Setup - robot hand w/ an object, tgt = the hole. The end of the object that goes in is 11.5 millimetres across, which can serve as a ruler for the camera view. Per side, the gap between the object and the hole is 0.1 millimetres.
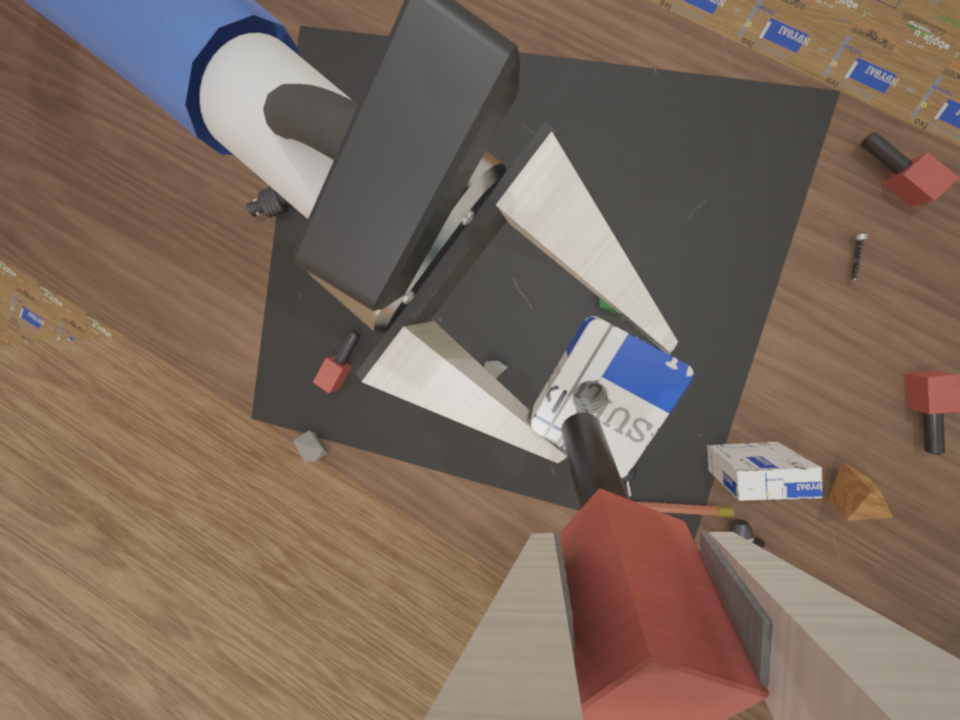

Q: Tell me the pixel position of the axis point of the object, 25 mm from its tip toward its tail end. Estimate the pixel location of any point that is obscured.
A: (599, 491)
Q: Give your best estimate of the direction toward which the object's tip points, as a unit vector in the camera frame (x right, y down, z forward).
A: [0.04, -0.49, 0.87]
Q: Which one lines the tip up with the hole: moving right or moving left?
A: right
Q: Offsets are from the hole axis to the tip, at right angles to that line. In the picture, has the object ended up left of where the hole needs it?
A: Yes
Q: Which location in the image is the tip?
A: (579, 424)
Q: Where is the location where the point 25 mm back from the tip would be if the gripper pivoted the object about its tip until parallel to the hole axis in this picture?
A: (586, 459)
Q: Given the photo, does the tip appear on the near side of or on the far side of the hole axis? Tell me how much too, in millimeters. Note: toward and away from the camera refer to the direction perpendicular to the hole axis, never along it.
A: 1 mm to the far side
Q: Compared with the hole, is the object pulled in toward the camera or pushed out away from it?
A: Pushed out
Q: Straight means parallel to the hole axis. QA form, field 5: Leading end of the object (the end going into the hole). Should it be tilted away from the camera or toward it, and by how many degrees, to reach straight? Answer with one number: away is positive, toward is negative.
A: 21°
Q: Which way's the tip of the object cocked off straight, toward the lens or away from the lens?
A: Toward
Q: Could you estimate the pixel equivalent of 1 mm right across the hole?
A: 3.0
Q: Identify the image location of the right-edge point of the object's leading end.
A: (593, 421)
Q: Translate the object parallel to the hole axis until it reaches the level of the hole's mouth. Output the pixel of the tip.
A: (575, 405)
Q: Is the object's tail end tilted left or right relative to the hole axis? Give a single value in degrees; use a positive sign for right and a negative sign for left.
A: 2
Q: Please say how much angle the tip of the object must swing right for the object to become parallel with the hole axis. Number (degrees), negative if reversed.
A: 2
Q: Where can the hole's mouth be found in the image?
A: (590, 398)
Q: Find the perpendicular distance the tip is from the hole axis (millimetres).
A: 5
